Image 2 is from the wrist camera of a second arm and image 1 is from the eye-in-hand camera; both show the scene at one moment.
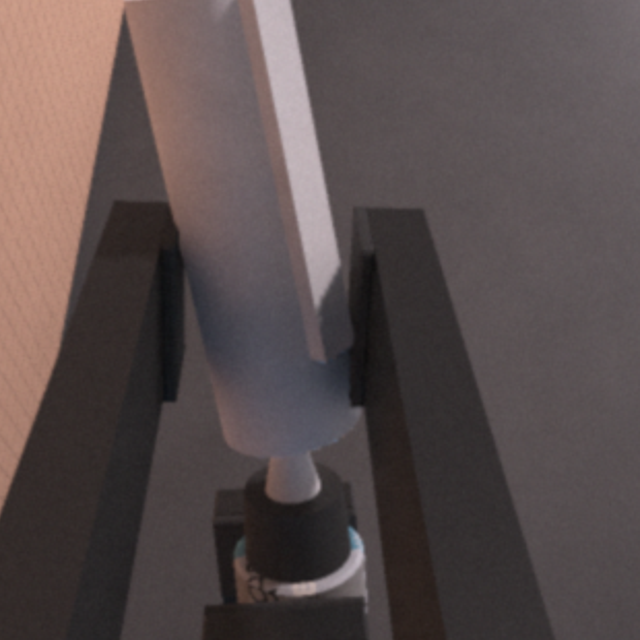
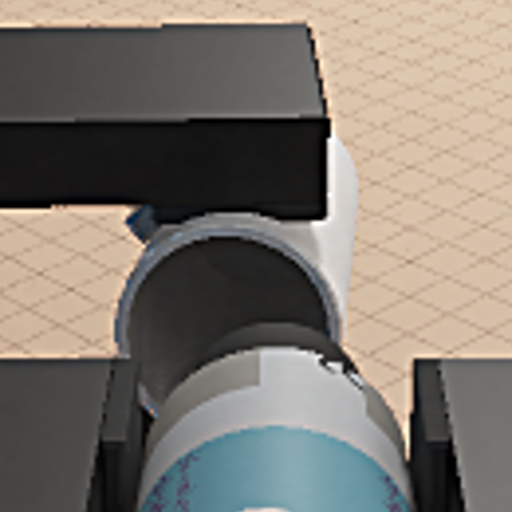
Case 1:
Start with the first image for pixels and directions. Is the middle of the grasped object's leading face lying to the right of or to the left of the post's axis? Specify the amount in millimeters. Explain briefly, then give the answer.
Leading end at [292, 423], post at [289, 444]
Gap along the axis ≈ 5.4 mm
Pushed straight on, it lands at [295, 458]
Its miss has a component of 5.1 px to the right
Scale that way ≈ 7.41 px/mm
Offset = 5.1 / 7.41 = 0.7 mm
=> 0.7 mm right
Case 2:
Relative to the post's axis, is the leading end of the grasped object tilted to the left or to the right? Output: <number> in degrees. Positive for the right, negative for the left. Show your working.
Leading end at [292, 423]
50 mm back along its center line: [213, 49]
If it were straight, that would be at [261, 46]
The difference has a component of 48.8 px to the left
At about 8.51 px/mm, that's 48.8 / 8.51 = 5.7 mm
Its rear end leans asin(5.7 / 50) = 7° that way, so its leading end points to the right
=> 7
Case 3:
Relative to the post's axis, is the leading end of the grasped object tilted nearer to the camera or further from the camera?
nearer
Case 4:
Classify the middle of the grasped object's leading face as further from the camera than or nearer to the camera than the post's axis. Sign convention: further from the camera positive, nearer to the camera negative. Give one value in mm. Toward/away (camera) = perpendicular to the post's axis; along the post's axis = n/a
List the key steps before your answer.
The first image: leading end at [292, 423], post at [289, 444]
The second image: leading end at [228, 336], post at [275, 372]
Let g be the gap along the axis, d the offset away from the first image's camera, and s the offset to the right in the first image
s ≈ 0.7 mm
In the first image it looks 2.7 mm out along the axis: 0.85 g + 0.52 d = 2.7
In the second image it looks -3.8 mm across the axis (right is positive): 1.0 d + 0.04 s = -3.8
Solving: g = 5.5 mm, d = -3.8 mm
=> -3.8
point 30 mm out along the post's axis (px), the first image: [271, 239]
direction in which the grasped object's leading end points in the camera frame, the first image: [0.20, 0.94, 0.28]
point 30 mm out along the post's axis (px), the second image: [275, 243]
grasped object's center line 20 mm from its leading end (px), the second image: [246, 277]
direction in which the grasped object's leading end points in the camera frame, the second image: [-0.06, 0.30, -0.95]
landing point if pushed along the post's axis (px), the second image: [226, 362]
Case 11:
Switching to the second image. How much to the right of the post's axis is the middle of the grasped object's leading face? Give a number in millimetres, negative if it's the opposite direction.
-3.8
